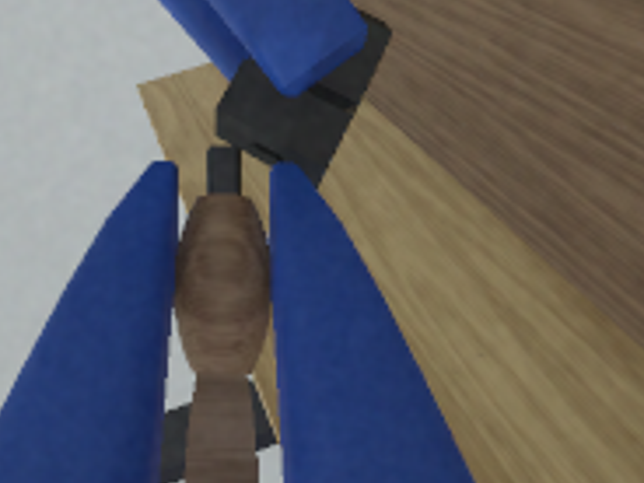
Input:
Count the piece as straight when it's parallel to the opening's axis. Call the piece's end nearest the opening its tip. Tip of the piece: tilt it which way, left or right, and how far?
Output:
28° to the right
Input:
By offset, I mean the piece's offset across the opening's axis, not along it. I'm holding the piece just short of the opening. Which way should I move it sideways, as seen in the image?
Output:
Right.
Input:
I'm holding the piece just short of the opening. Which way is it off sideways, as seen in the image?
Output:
Left.
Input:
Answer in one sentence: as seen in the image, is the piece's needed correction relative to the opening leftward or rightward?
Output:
Its needed correction is rightward.
